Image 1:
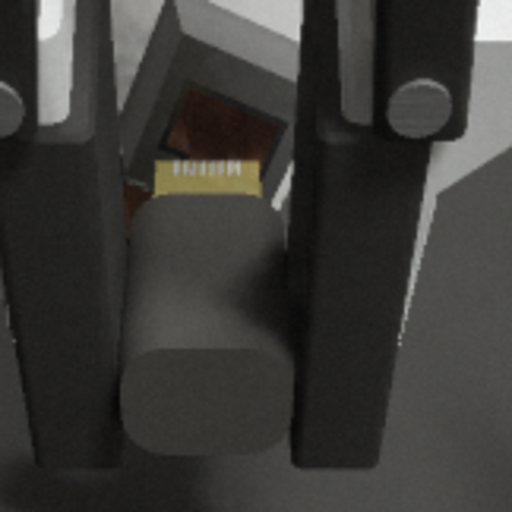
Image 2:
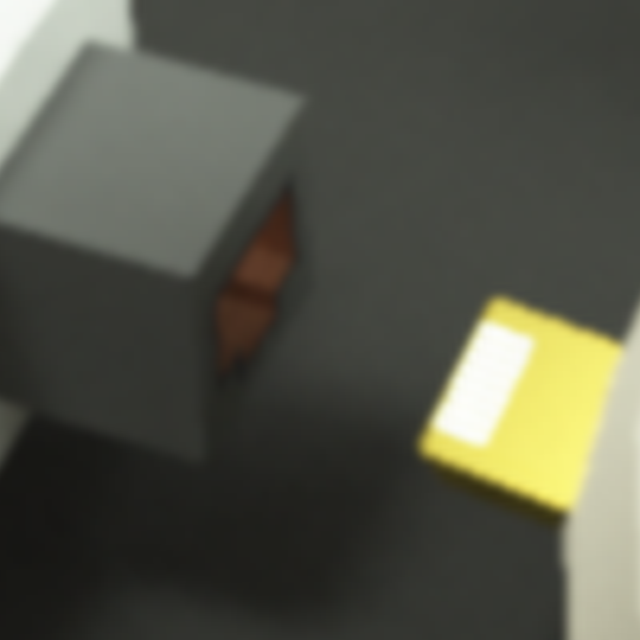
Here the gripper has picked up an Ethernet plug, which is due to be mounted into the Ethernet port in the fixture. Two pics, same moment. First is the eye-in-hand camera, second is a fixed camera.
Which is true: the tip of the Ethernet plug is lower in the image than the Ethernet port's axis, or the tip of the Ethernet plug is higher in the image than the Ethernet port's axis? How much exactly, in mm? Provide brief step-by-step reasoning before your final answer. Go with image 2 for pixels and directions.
Tip at [465, 390], Ethernet port at [255, 280]
Gap along the axis ≈ 17.4 mm
Pushed straight in, it lands at [233, 322]
Its miss has a component of 47.1 px down in the image
Scale that way ≈ 14.51 px/mm
Offset = 47.1 / 14.51 = 3.2 mm
So: lower, 3.2 mm

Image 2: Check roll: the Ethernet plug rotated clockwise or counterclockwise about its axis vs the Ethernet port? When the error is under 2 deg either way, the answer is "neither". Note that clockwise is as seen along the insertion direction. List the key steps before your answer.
Across its tip, its midline runs from [428, 465] to [501, 316]
Matched to the Ethernet port, that would run from [424, 446] to [506, 336]
So it's rolled about 24° counterclockwise
So: counterclockwise

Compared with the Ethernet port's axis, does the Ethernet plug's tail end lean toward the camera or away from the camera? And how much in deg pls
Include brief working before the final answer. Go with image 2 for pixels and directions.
Tip at [465, 390]
10 mm back along its center line: [595, 442]
If it were straight, that would be at [602, 430]
The difference has a component of 2.7 px toward the camera
At about 3.79 px/mm, that's 2.7 / 3.79 = 0.7 mm
Its tail end leans asin(0.7 / 10) = 4° that way, so its tip points away from the camera
So: toward, 4 deg

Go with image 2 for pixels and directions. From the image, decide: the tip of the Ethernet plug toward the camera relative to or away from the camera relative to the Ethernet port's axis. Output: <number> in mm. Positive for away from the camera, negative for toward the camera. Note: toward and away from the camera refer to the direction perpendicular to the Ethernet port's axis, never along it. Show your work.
Image 2: tip at [465, 390], Ethernet port at [255, 280]
Image 1: tip at [207, 190], Ethernet port at [223, 135]
Let g be the gap along the axis, d the offset away from image 2's camera, and s the offset downward in image 2
s ≈ 3.2 mm
In image 2 it looks 15.8 mm out along the axis: 0.95 g + 0.32 d = 15.8
In image 1 it looks 5.0 mm out along the axis: 0.39 g + 0.92 d + 0.03 s = 5.0
Solving: g = 17.3 mm, d = -2.0 mm
So: -2.0
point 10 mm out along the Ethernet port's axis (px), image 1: [232, 169]
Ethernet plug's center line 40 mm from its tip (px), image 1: [206, 354]
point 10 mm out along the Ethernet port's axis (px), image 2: [387, 318]
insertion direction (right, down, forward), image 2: [-0.91, -0.21, 0.36]
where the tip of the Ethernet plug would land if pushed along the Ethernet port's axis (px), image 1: [193, 129]
